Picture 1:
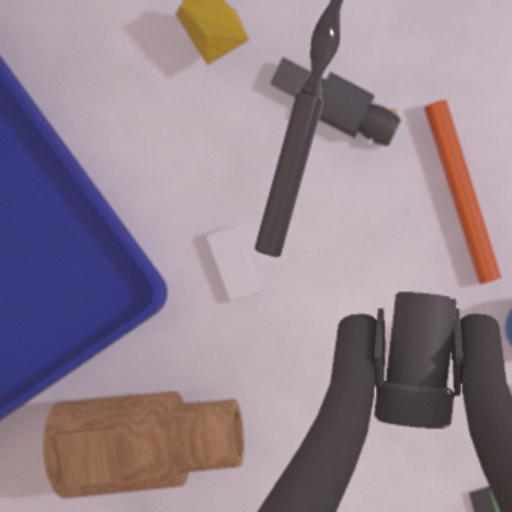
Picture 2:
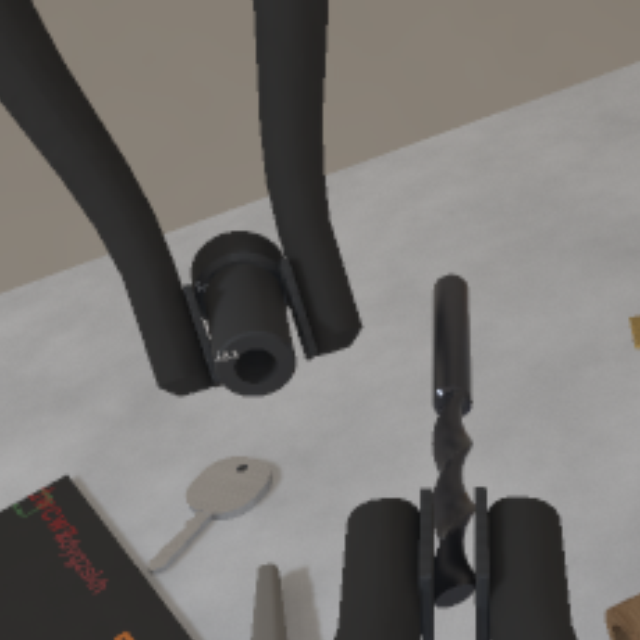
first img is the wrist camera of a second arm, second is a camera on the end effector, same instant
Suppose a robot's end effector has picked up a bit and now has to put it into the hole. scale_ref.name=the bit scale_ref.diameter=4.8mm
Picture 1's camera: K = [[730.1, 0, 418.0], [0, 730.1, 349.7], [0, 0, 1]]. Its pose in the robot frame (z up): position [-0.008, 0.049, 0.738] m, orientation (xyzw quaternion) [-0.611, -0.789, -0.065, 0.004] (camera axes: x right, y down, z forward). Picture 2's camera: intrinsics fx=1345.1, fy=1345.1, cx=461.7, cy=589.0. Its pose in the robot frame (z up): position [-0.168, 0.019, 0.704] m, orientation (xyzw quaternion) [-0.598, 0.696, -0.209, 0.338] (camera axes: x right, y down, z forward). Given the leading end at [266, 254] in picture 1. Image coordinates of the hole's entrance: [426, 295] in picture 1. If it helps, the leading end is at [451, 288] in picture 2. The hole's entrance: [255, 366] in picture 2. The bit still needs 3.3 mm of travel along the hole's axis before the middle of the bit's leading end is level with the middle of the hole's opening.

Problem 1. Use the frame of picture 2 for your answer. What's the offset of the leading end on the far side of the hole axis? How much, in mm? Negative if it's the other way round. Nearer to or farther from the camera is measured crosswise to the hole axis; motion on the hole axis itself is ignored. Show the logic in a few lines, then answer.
Picture 2: leading end at [451, 288], hole at [255, 366]
Picture 1: leading end at [266, 254], hole at [426, 295]
Let g be the gap along the axis, d the offset away from picture 2's camera, and s the offset to the right in picture 2
s ≈ 28.8 mm
In picture 2 it looks -6.3 mm out along the axis: 0.61 g + 0.78 d - 0.1 s = -6.3
In picture 1 it looks 4.0 mm out along the axis: 1.0 g - 0.09 d = 4.0
Solving: g = 3.4 mm, d = -7.0 mm
So: -7.0
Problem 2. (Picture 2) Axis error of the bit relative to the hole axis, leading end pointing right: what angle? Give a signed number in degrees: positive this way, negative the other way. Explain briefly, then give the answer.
Leading end at [451, 288]
50 mm back along its center line: [453, 518]
If it were straight, that would be at [542, 547]
The difference has a component of 81.2 px left
At about 9.12 px/mm, that's 81.2 / 9.12 = 8.9 mm
Its back end leans asin(8.9 / 50) = 10° that way, so its leading end points right
So: 10
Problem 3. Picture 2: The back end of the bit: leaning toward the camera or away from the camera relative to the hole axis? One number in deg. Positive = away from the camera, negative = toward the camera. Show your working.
Leading end at [451, 288]
50 mm back along its center line: [453, 518]
If it were straight, that would be at [542, 547]
The difference has a component of 42.4 px toward the camera
At about 6.26 px/mm, that's 42.4 / 6.26 = 6.8 mm
Its back end leans asin(6.8 / 50) = 8° that way, so its leading end points away from the camera
So: -8
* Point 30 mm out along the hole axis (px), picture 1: [444, 135]
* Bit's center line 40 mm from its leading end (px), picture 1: [329, 25]
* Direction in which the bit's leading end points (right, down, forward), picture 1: [-0.29, 0.95, 0.12]
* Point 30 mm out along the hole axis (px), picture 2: [281, 512]
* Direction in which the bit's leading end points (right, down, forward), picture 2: [-0.01, -0.66, 0.75]
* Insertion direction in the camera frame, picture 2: [-0.21, -0.72, 0.66]
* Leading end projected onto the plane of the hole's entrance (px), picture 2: [446, 274]
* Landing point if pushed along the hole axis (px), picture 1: [264, 273]
